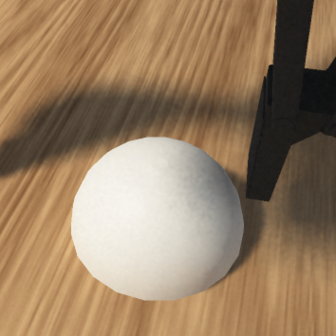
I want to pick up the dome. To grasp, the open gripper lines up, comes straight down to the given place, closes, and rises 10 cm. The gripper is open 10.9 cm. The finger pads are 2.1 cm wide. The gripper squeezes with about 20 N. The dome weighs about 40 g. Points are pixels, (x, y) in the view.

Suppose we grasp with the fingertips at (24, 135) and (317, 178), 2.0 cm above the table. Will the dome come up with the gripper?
No.
